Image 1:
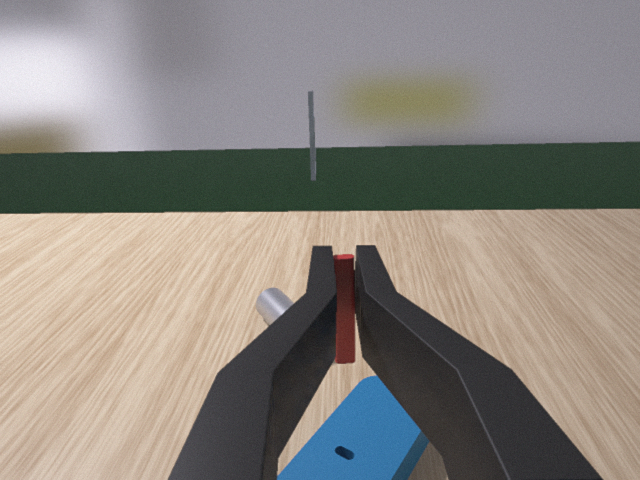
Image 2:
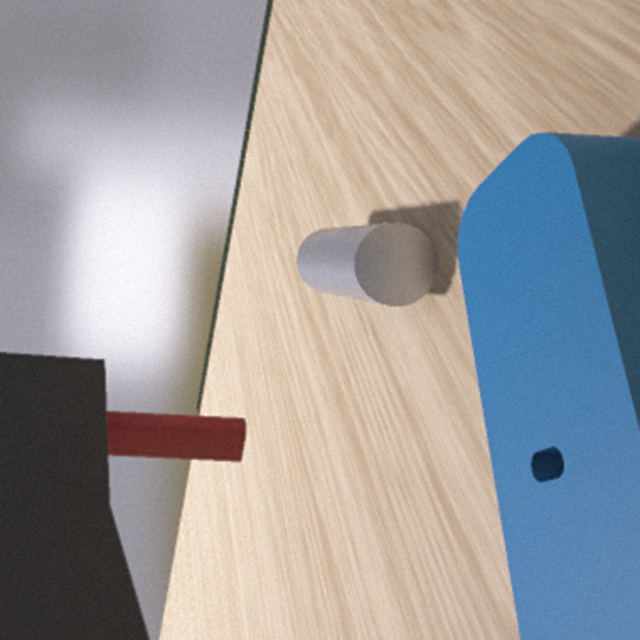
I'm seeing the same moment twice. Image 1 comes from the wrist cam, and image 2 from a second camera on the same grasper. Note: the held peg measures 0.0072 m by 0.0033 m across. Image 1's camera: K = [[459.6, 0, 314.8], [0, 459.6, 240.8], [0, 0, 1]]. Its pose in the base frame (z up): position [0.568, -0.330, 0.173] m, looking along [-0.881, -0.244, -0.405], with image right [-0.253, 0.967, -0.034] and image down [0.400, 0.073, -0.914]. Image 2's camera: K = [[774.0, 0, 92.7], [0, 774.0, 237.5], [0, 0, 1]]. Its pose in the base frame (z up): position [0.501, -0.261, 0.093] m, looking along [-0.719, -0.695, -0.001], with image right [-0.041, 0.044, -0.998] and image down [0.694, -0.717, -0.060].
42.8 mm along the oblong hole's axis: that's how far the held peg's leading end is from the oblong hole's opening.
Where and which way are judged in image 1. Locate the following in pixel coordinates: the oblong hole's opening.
(344, 452)

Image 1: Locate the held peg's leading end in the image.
(345, 360)

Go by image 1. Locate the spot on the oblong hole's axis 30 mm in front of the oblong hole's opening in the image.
(343, 391)

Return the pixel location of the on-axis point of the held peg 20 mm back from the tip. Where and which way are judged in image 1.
(344, 311)

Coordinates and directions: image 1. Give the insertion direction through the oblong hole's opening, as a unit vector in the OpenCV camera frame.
[0.03, 0.91, 0.41]

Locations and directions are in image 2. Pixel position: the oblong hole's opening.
(546, 464)

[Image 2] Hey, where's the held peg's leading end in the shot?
(242, 440)

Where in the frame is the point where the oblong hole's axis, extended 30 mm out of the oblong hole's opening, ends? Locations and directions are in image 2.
(333, 452)

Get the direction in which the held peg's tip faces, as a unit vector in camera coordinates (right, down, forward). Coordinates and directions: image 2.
[1.00, 0.05, 0.00]

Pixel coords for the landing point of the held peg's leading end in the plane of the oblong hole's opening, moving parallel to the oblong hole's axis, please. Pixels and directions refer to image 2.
(546, 458)

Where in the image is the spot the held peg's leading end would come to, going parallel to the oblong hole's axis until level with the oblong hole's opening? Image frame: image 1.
(346, 451)

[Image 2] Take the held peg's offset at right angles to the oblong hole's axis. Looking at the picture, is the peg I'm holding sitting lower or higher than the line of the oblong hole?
higher

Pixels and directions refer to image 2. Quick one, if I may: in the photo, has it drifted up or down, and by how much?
Up, 0.9 mm

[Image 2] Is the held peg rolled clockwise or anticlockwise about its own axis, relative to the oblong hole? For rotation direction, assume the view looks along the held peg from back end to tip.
anticlockwise

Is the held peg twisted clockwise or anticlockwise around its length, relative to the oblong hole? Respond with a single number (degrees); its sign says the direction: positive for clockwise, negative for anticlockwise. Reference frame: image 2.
-36

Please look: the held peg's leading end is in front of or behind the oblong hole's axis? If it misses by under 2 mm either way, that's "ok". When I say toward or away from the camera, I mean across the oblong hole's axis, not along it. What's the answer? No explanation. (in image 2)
ok

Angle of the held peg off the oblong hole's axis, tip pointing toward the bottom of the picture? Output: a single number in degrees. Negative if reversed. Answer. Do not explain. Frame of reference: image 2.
-1
